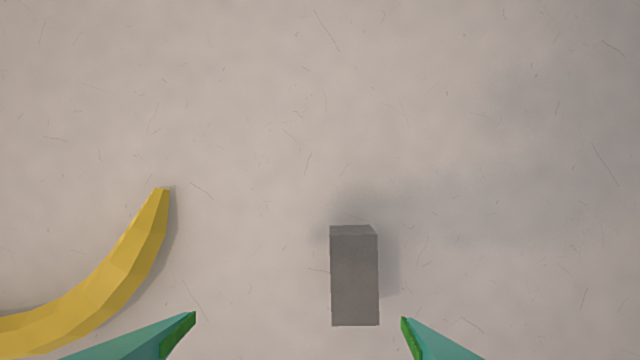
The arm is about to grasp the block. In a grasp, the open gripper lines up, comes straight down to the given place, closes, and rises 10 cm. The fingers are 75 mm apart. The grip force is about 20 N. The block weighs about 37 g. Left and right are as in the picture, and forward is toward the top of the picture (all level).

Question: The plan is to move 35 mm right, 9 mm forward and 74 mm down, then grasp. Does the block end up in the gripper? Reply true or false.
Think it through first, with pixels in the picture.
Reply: Open fingertips: (305, 251) and (439, 253)
Their height above the table: 14 mm
Way in: clear.
The fingers overlap it by 22 mm from their tips.
Width at the pads: 25 mm
Once gripped, the pads press on it about 5° from head-on.
Weight: about 37 g
Center of mass: (352, 271), 10 mm horizontally from the middle of where it's gripped
The pads can hold that.
Answer: true
